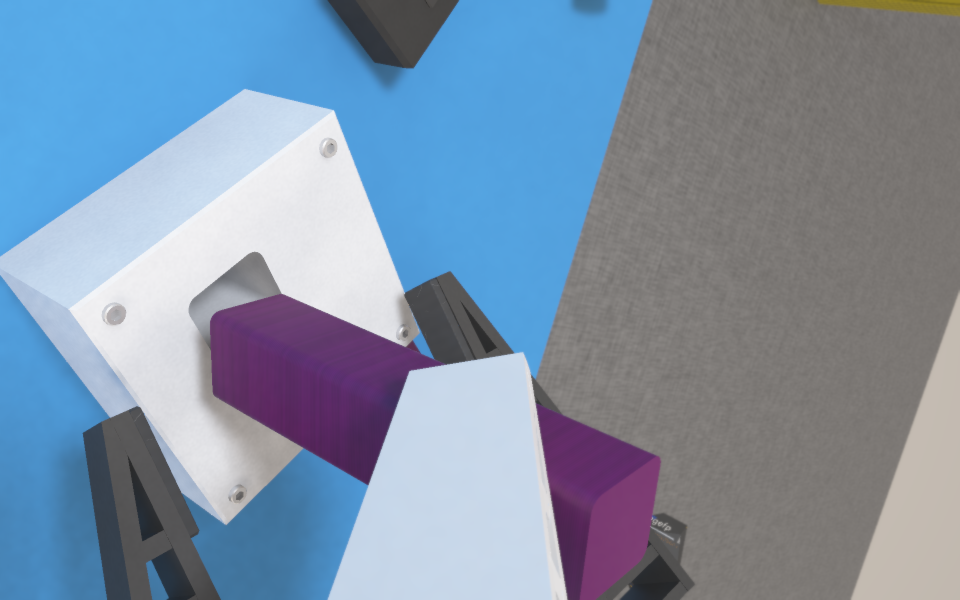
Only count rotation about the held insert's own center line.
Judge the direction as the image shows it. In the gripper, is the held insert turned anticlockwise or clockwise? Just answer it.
clockwise
